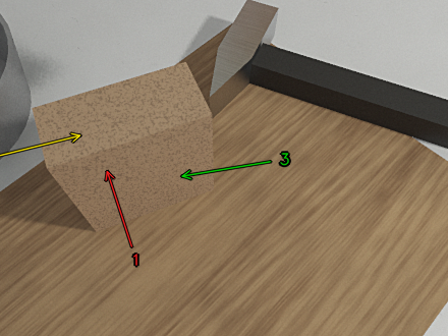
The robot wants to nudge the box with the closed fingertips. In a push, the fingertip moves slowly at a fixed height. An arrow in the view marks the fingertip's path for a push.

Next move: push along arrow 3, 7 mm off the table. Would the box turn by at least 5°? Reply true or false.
false
